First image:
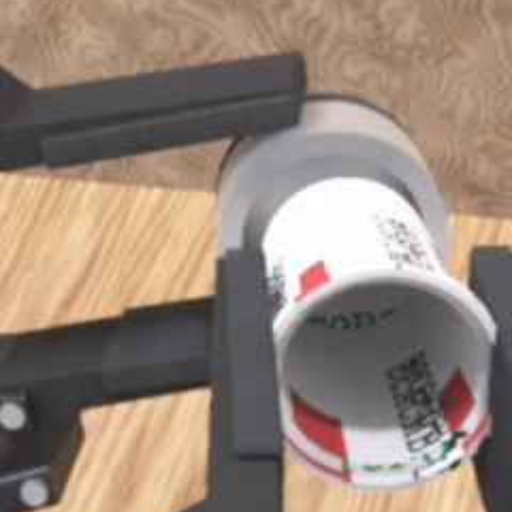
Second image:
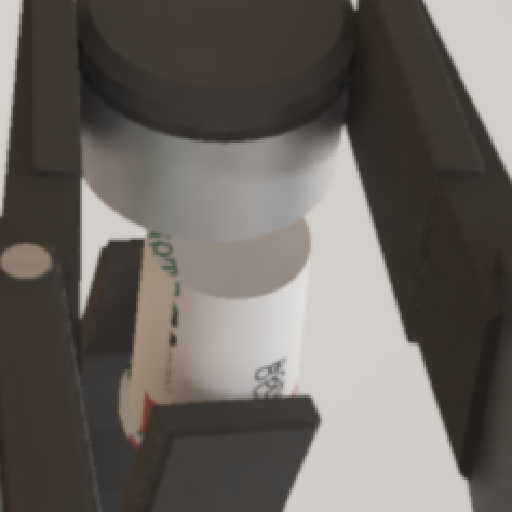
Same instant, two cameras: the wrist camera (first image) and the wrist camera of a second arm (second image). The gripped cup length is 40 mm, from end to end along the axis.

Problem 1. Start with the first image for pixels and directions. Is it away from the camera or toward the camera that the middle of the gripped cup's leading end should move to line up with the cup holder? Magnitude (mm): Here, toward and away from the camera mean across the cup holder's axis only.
4.6 mm away

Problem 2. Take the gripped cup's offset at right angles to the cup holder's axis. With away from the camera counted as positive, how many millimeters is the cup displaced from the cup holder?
-4.6 mm

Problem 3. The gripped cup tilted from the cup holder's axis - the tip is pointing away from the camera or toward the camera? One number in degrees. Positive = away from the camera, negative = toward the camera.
0
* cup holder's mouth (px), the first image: (333, 242)
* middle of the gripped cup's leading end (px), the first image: (344, 257)
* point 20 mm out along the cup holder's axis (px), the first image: (346, 292)
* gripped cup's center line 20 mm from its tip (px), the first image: (362, 313)
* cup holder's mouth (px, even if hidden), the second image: (203, 142)
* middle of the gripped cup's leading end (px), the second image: (228, 234)
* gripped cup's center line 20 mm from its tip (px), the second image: (218, 325)
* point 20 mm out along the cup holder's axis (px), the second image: (194, 245)
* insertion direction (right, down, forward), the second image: [-0.03, -0.78, -0.62]
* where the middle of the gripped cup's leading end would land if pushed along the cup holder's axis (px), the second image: (238, 138)
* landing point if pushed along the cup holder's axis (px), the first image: (332, 212)

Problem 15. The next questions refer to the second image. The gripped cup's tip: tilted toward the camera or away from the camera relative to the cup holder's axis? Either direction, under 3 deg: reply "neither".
neither
